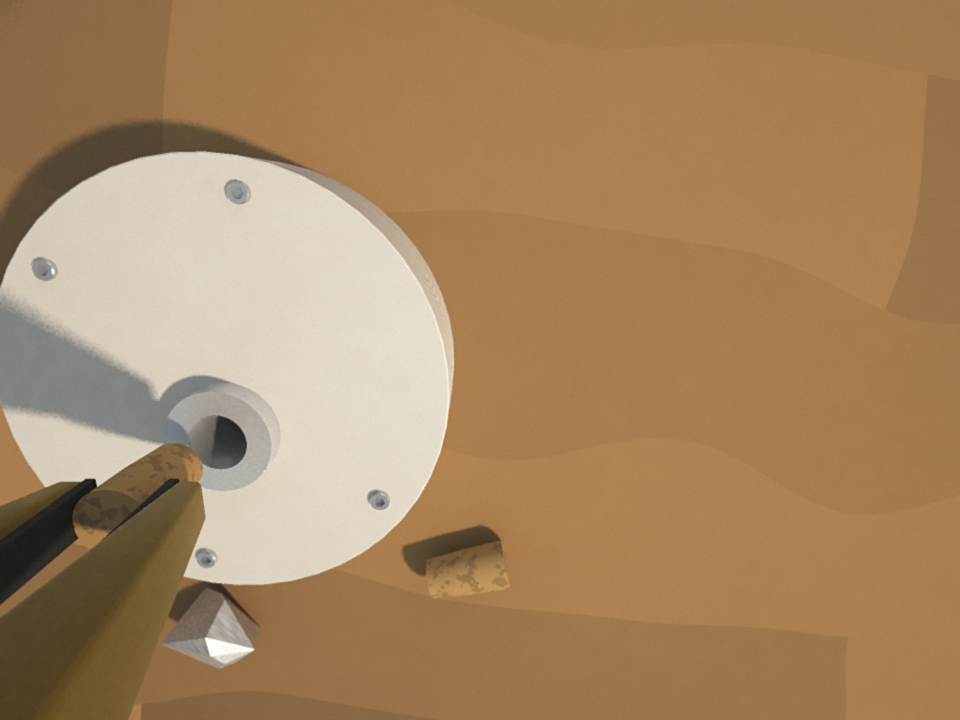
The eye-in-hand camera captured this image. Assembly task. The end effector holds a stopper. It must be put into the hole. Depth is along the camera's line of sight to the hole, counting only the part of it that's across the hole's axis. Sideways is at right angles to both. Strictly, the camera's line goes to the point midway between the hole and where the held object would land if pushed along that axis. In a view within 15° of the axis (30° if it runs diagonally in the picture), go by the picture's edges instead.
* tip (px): (176, 466)
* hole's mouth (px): (217, 442)
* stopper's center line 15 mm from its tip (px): (138, 501)
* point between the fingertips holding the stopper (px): (136, 497)
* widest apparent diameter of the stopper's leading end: 54 px
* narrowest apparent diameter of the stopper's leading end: 45 px
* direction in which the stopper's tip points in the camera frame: [0.00, -0.27, 0.96]
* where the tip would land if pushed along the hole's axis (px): (195, 450)
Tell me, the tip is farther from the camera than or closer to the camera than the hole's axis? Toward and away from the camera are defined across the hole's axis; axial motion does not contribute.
farther
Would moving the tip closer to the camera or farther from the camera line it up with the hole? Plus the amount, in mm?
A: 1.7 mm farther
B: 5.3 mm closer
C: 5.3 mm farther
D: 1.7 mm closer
B
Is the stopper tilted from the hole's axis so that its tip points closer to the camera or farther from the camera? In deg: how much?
0°
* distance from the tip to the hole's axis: 5.7 mm
